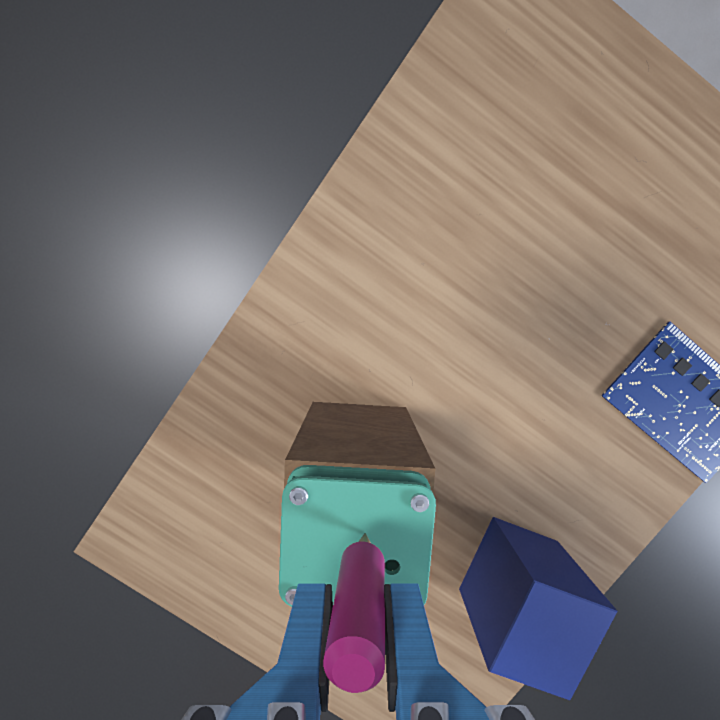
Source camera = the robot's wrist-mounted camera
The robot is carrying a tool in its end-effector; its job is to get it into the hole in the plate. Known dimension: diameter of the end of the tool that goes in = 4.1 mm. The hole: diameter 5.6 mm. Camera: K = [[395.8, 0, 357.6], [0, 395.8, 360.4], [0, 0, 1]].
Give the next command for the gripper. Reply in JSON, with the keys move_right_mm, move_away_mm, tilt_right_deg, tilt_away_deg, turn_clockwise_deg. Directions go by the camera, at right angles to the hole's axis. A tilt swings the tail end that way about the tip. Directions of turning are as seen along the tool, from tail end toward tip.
{"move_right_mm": 7.7, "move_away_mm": 12.5, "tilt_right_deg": 3, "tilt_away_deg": 2, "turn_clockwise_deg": 0}
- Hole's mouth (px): [391, 567]
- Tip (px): [365, 533]
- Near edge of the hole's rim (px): [391, 559]
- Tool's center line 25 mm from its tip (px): [360, 585]
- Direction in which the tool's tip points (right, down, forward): [0.06, -0.11, 0.99]
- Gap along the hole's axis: 0 mm
